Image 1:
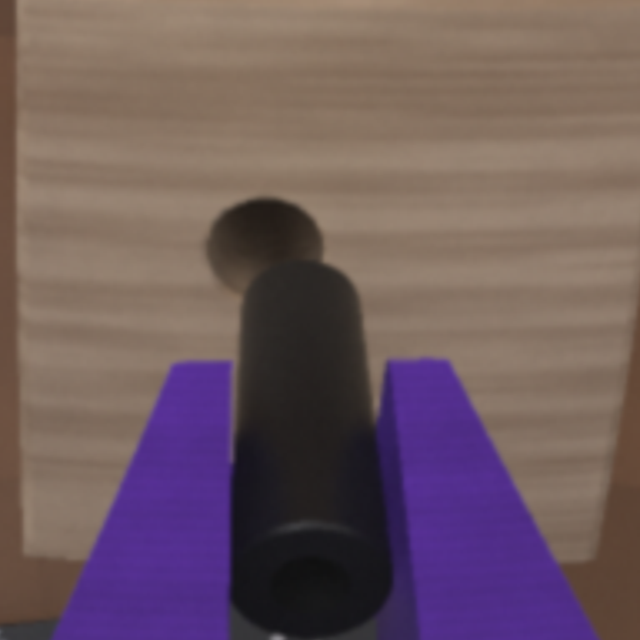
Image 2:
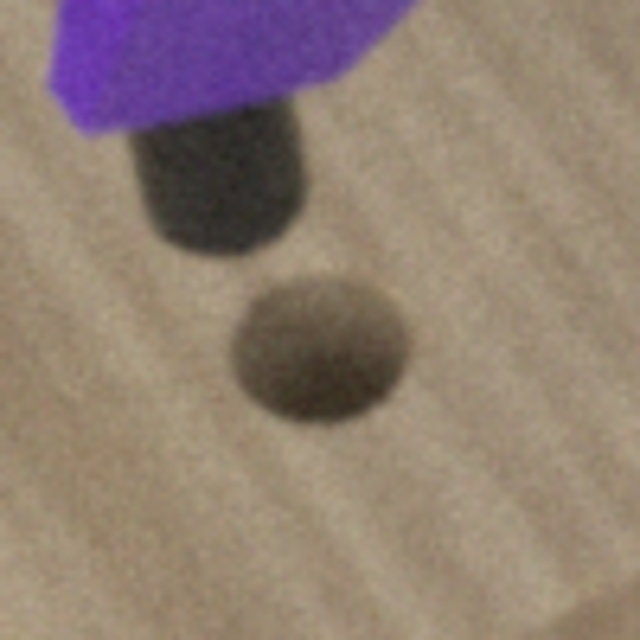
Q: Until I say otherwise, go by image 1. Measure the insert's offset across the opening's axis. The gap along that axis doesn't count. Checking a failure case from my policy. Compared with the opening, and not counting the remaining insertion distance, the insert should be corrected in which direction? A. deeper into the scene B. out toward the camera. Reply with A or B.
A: A

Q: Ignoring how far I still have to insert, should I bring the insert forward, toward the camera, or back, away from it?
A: I should bring it back.

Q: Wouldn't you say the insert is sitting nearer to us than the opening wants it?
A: Yes

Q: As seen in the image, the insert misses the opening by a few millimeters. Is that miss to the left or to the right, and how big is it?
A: To the right, 2 mm
